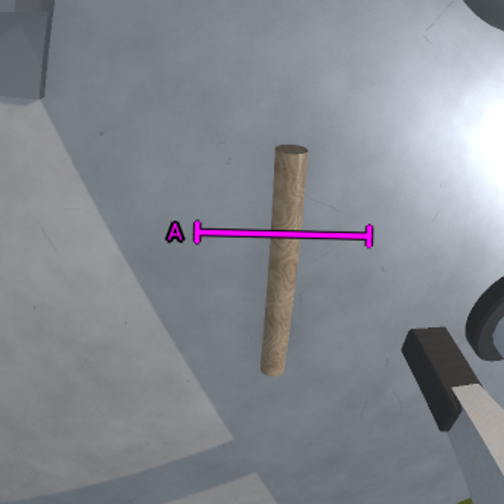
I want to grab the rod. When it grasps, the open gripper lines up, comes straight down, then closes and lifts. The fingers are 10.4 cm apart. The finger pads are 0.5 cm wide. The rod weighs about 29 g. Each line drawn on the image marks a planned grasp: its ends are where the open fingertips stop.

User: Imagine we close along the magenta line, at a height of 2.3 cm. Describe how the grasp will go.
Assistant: The fingers miss it, and close on air.
